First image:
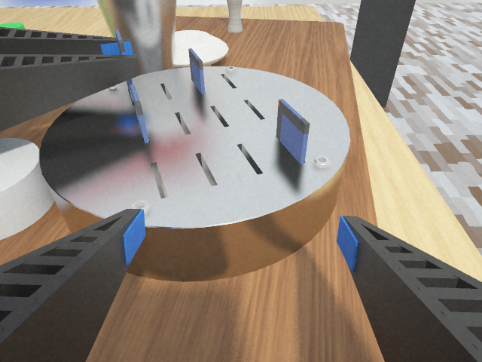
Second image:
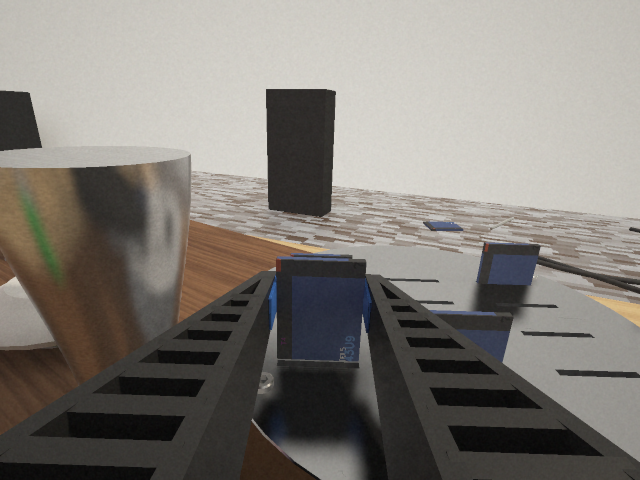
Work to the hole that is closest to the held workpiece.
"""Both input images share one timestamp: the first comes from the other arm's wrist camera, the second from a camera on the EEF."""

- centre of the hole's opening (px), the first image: (132, 96)
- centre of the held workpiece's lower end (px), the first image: (131, 93)
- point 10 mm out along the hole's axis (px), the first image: (128, 80)
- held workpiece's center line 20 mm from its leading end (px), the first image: (123, 58)
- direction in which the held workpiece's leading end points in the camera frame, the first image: [0.01, 0.78, 0.63]
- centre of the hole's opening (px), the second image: (318, 364)
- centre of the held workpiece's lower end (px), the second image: (317, 358)
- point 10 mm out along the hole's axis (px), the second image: (319, 335)
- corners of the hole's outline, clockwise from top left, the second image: (277, 360), (358, 362), (359, 368), (276, 365)
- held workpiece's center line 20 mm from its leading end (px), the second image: (320, 298)
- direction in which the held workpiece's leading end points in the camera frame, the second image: [-0.03, 0.94, 0.33]
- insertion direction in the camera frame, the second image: [-0.03, 0.94, 0.34]
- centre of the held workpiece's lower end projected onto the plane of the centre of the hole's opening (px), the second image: (317, 364)
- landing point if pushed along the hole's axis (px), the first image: (132, 96)

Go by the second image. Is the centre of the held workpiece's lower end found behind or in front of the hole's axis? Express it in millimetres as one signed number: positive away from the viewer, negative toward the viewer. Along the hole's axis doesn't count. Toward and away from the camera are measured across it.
0.0
